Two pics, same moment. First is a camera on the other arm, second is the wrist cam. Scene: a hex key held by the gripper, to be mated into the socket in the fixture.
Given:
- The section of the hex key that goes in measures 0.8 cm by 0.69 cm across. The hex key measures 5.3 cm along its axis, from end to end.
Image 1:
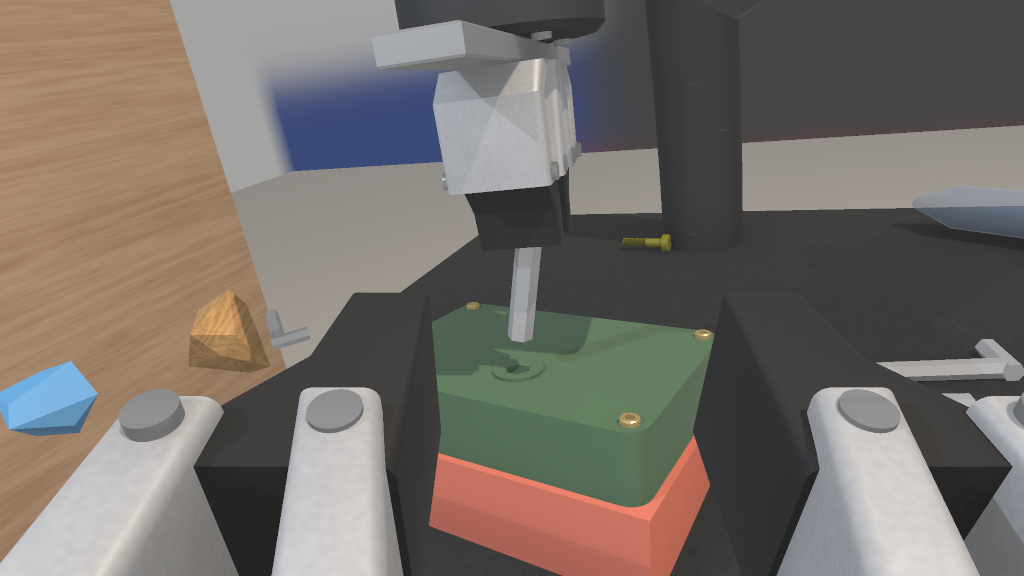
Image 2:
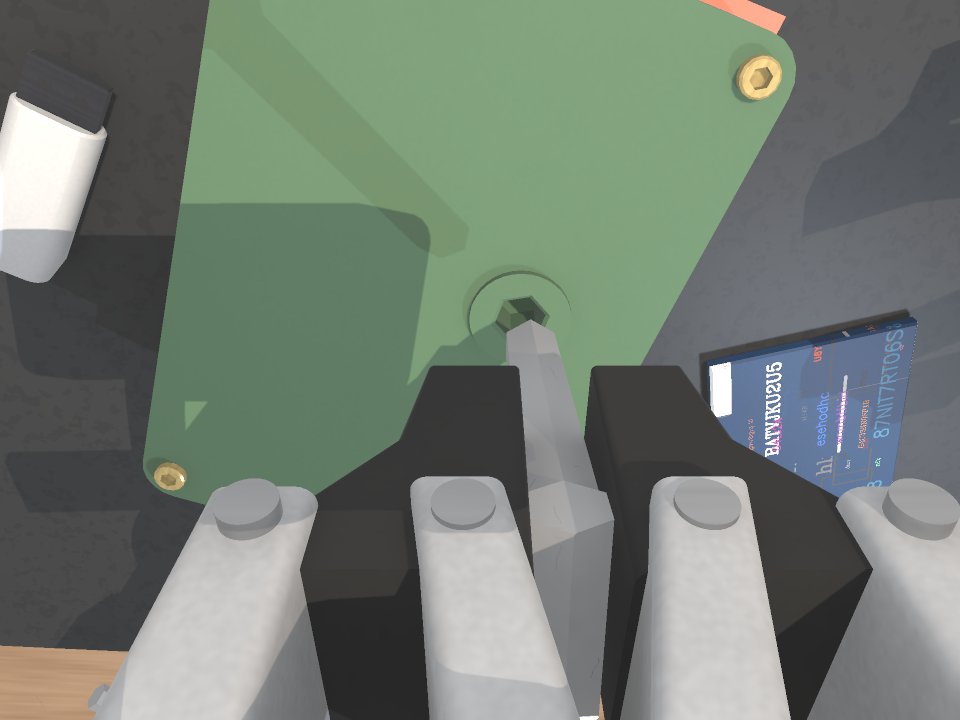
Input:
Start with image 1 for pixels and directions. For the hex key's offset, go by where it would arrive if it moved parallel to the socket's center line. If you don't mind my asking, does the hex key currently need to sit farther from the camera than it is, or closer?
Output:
farther
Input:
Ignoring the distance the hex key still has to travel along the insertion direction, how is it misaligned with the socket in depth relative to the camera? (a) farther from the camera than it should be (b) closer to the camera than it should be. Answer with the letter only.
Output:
b
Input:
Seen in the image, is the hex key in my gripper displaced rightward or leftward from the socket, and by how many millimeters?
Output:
Rightward, 1.5 mm
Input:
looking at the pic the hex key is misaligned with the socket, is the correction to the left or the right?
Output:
to the left
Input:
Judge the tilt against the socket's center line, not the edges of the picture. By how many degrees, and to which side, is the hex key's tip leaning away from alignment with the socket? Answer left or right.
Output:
9 degrees, left
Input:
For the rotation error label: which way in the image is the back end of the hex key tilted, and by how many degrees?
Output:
Right, 9°
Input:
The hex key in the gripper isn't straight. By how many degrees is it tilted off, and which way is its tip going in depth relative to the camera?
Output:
4°, tip away from the camera
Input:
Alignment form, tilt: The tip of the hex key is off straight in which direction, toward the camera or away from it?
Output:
The tip is off straight by 4° away from the camera.
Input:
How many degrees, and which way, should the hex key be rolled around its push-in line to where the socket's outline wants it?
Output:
20° clockwise.
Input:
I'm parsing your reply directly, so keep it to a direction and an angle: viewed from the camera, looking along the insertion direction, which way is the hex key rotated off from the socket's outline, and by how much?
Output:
counterclockwise 20°
